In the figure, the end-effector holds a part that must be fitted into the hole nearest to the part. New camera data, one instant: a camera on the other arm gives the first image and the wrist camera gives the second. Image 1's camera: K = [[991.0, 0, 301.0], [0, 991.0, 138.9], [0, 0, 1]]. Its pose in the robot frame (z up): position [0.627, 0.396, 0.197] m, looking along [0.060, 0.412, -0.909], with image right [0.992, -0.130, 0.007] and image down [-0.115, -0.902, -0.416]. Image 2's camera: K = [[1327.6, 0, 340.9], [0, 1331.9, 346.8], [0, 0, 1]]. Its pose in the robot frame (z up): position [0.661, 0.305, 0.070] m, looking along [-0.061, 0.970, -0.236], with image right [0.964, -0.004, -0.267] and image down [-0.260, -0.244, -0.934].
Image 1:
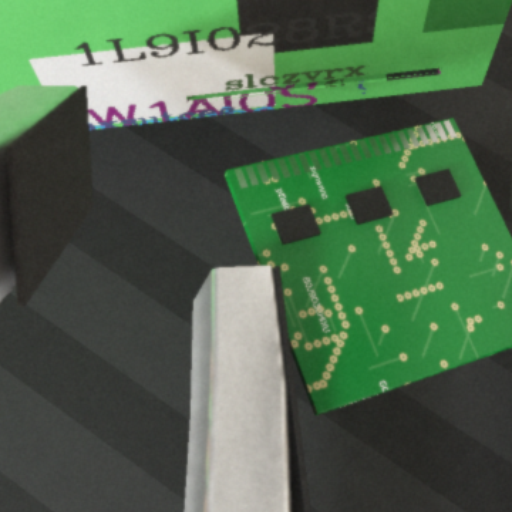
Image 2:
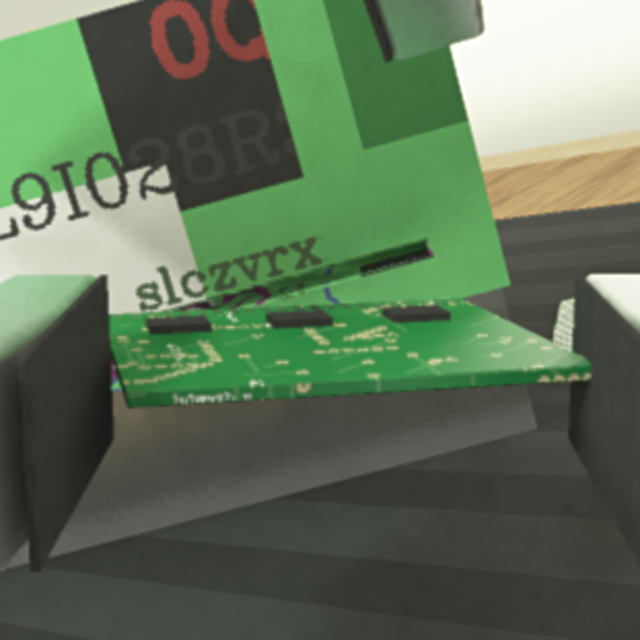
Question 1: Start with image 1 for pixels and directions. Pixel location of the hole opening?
(315, 85)
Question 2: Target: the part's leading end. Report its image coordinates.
(343, 144)
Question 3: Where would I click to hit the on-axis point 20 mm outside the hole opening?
(330, 186)
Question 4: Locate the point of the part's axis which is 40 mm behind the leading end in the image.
(435, 354)
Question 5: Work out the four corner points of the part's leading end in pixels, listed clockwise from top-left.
(227, 169), (451, 117), (448, 122), (226, 173)
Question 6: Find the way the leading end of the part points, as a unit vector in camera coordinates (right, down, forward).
[-0.36, -0.85, 0.38]
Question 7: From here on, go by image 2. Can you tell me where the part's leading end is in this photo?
(285, 312)
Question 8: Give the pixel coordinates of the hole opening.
(261, 293)
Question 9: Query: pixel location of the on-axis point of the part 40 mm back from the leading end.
(364, 379)
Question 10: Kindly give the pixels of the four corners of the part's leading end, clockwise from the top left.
(103, 313), (457, 298), (457, 310), (103, 326)
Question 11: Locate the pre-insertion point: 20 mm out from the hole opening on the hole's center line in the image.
(252, 328)
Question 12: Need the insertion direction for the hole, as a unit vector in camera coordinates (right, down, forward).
[0.00, -0.24, 0.97]
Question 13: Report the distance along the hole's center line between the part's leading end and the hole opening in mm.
12.0 mm
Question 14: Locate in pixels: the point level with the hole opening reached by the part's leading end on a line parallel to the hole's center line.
(289, 292)
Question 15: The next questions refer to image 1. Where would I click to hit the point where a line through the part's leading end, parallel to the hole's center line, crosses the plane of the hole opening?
(334, 85)
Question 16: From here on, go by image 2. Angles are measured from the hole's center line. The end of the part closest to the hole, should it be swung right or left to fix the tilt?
It should be swung right.
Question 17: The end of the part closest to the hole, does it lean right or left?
It leans left.
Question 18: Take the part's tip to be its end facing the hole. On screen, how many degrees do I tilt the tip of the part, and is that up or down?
3.0°, up
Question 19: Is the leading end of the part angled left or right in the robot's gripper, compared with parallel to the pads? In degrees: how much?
Left, 13.3 degrees
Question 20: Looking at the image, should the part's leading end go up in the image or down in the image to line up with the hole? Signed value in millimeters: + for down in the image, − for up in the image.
0.2
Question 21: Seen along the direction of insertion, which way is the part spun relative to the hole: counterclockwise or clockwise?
It's spun clockwise.
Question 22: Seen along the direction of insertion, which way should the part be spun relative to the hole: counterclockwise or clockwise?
It should be spun counterclockwise.
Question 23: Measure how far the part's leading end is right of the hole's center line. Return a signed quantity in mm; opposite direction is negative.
3.6
